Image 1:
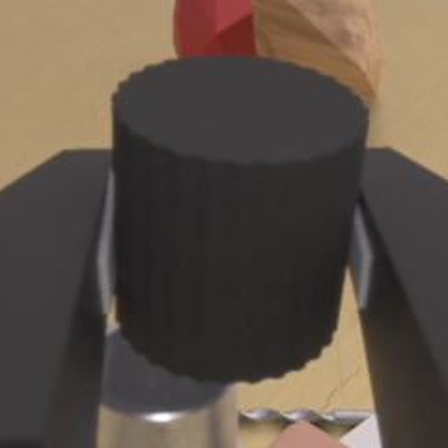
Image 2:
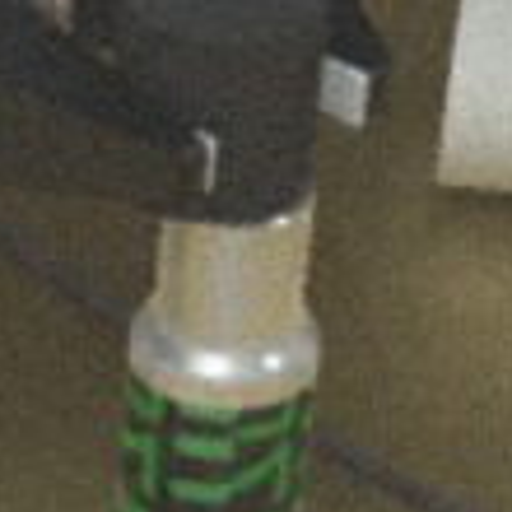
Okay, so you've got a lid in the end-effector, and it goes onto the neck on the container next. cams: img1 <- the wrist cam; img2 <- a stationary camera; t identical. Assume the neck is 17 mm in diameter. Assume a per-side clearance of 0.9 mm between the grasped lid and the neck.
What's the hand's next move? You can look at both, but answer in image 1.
Shift the lid 7.0 mm left and 1.4 mm closer to the camera. Then slide it straight on.
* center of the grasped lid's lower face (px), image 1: (227, 308)
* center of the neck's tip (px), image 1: (160, 358)
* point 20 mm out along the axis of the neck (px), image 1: (156, 199)
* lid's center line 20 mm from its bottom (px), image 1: (239, 137)
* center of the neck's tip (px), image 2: (240, 187)
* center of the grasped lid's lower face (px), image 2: (208, 169)
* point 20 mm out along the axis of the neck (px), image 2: (255, 33)
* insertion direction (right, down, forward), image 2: [0.03, 0.75, 0.66]
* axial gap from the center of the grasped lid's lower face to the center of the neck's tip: 5.6 mm
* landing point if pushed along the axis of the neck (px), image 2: (204, 212)
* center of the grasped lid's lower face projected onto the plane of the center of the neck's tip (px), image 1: (226, 349)
